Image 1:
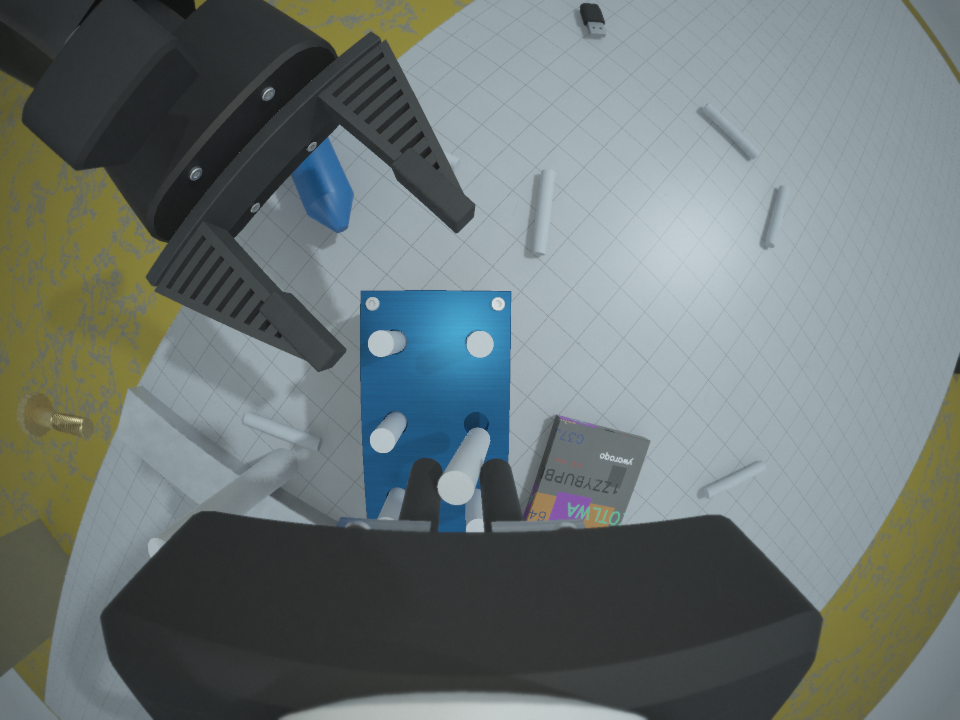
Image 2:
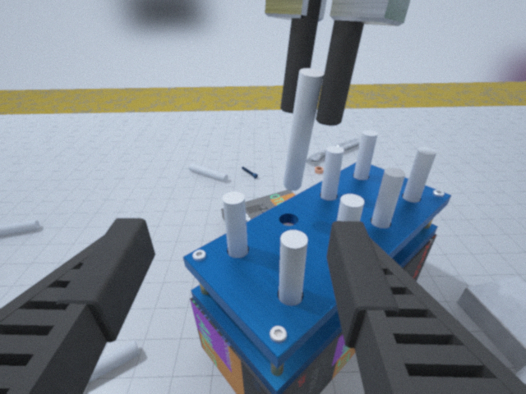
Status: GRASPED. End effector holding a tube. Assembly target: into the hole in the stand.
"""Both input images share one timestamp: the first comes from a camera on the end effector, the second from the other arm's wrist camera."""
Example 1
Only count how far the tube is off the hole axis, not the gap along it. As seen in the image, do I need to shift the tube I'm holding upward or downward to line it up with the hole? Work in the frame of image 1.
upward
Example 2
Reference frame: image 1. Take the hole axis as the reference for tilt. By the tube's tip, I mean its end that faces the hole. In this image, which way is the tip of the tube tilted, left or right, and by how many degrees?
Right, 8 degrees
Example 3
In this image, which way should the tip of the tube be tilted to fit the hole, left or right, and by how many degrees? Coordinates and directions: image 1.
Left, 8 degrees
